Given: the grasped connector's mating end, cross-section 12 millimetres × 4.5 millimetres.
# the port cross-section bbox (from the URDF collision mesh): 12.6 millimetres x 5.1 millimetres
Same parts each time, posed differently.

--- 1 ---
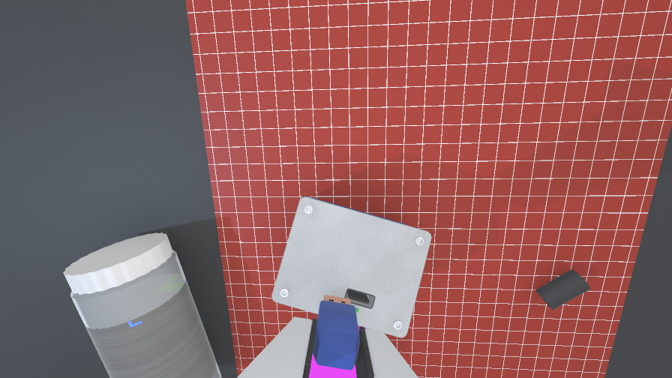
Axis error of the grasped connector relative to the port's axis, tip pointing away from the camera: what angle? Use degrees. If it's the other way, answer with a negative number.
-4
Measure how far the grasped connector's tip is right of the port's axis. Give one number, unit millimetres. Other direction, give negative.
-10.6
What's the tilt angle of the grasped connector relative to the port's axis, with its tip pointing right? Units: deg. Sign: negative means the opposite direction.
2
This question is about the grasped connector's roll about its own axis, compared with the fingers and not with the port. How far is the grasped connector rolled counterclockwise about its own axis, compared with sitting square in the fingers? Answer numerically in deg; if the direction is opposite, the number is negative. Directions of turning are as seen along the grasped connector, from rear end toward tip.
0

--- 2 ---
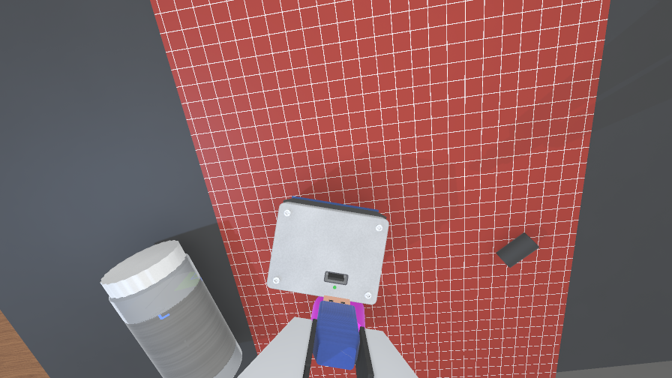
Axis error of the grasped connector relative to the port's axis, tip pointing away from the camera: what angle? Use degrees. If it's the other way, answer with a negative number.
0
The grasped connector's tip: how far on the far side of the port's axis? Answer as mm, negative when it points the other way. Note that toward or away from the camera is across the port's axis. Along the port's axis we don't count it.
0.0
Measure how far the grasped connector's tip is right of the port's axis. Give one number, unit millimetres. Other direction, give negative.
0.0
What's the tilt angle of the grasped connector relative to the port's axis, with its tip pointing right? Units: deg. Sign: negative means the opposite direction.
0
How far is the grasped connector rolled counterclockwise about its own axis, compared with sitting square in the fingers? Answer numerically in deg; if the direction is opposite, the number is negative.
0
